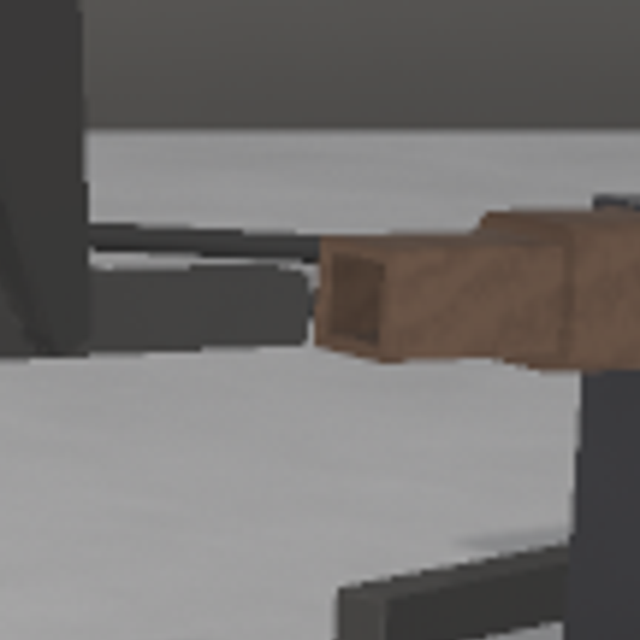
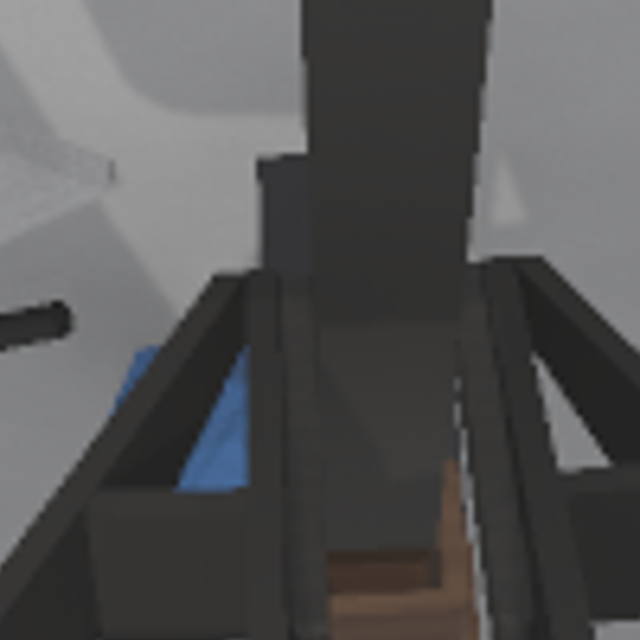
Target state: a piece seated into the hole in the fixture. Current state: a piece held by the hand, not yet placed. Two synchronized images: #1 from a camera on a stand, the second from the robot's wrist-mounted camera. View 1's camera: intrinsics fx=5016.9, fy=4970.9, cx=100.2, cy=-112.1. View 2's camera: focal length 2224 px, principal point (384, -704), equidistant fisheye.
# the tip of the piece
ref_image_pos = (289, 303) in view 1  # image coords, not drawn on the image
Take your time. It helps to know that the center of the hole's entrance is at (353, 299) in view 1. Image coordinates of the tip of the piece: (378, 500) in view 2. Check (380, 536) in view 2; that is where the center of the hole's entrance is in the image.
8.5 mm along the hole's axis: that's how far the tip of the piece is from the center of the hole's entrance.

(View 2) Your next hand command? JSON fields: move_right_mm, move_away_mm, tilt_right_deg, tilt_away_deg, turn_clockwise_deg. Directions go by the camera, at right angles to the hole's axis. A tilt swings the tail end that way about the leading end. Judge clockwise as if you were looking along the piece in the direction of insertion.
{"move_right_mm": 0.2, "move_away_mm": -0.1, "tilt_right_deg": 0, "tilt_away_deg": 0, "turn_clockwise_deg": 0}
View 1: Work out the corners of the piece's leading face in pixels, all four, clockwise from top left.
(271, 268), (311, 277), (306, 339), (267, 329)
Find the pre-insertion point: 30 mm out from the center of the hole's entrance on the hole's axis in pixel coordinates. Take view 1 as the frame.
(114, 309)
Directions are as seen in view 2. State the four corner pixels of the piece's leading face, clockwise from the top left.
(329, 460), (422, 455), (428, 541), (333, 545)
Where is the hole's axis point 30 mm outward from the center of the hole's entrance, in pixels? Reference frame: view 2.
(384, 395)
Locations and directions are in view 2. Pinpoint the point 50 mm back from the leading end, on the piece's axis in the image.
(385, 189)
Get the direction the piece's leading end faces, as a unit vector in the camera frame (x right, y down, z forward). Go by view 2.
[-0.01, 0.75, 0.66]
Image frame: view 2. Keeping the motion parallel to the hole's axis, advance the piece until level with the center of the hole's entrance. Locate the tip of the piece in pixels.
(377, 535)
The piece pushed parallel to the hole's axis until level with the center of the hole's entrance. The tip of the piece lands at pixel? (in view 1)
(354, 300)
